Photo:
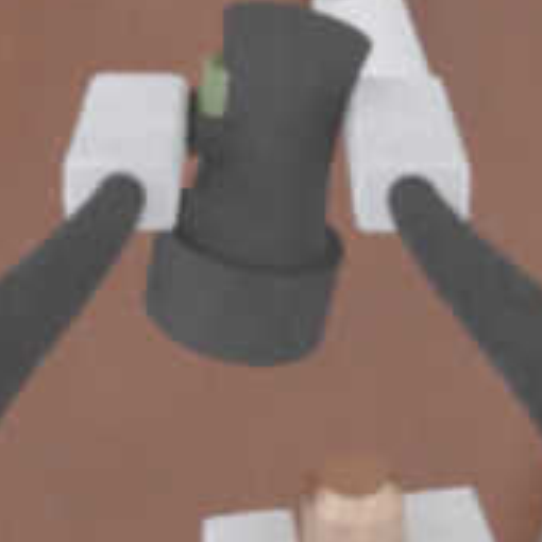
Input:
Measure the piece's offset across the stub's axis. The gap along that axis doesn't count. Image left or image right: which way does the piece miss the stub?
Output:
Image left
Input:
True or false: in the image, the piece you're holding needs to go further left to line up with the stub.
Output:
False
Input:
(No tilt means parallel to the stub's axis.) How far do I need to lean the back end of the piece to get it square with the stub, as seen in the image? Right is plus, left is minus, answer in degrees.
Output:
-13°
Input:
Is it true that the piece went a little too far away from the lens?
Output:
Yes
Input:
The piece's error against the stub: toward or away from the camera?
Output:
Away
